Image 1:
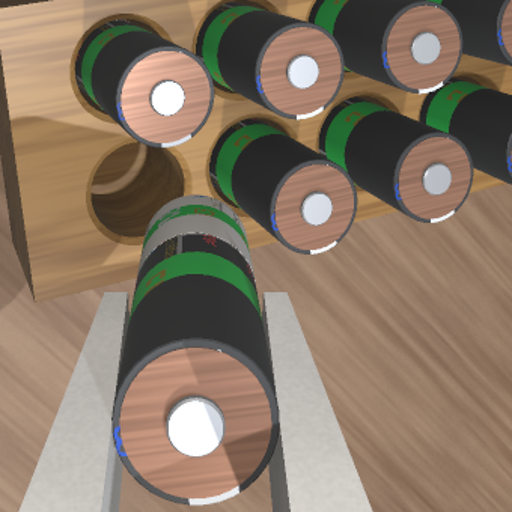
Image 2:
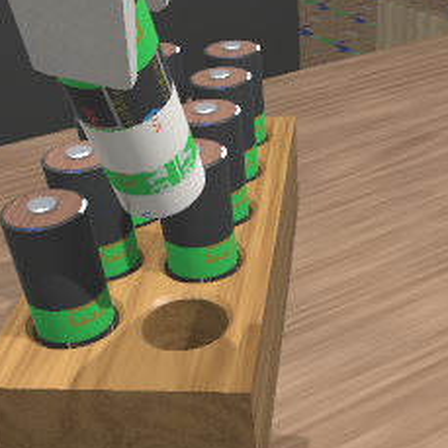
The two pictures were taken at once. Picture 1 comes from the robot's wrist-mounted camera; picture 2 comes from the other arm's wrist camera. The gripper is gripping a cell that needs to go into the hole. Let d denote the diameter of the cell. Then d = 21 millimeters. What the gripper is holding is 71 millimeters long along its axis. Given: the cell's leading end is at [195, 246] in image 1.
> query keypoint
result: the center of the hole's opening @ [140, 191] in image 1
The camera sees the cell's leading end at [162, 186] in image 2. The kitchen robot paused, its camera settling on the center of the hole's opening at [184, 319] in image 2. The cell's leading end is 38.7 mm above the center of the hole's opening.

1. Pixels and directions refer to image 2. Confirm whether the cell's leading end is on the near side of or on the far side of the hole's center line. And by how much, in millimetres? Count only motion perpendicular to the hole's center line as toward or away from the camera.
Far side, 1.1 mm

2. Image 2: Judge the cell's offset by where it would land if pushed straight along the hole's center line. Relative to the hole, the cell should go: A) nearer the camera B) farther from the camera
A

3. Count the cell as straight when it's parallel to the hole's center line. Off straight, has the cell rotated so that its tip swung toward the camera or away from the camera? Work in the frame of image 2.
Away from the camera

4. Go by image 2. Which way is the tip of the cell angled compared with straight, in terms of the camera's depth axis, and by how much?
Away from the camera, 16°

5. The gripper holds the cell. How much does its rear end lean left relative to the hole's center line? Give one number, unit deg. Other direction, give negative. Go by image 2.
+10

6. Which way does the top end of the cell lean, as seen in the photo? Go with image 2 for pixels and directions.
Left
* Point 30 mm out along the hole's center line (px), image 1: [177, 233]
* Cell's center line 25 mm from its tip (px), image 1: [195, 291]
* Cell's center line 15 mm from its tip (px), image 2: [141, 137]
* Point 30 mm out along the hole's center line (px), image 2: [167, 221]
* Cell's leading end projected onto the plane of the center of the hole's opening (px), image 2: [184, 317]
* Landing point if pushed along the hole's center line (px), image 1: [144, 189]

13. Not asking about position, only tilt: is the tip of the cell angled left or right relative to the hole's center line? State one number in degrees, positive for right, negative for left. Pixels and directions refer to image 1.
+19
